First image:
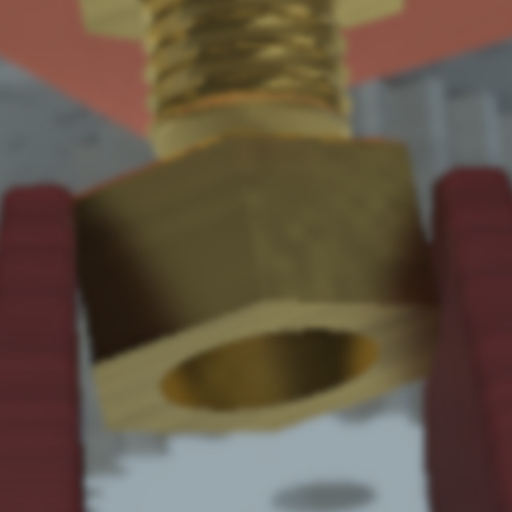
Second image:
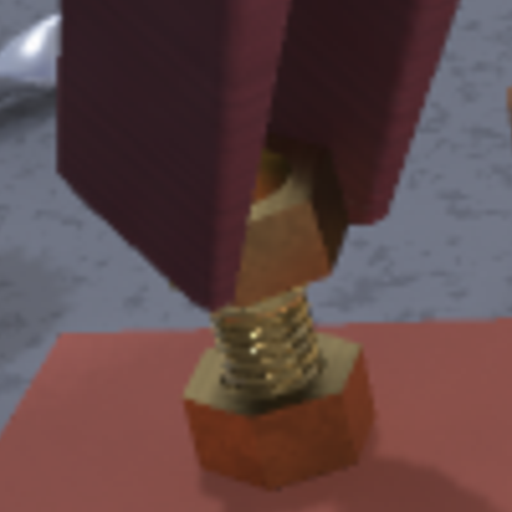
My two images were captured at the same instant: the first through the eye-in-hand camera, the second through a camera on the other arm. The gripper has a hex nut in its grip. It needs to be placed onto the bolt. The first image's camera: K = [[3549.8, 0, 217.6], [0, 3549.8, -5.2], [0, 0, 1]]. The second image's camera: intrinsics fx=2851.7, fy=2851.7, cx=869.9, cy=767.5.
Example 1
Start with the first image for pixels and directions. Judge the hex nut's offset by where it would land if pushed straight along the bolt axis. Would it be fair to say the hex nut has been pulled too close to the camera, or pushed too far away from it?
pulled

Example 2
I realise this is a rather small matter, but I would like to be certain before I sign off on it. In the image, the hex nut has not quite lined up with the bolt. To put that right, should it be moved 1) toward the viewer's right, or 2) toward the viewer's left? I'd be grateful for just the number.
1

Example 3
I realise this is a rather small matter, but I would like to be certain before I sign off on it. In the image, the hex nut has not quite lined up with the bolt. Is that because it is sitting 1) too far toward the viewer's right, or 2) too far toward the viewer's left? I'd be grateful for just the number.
2

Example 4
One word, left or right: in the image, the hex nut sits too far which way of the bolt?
left

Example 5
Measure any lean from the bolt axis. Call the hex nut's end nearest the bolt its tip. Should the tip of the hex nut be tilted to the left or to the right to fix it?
The tip should be tilted to the right.
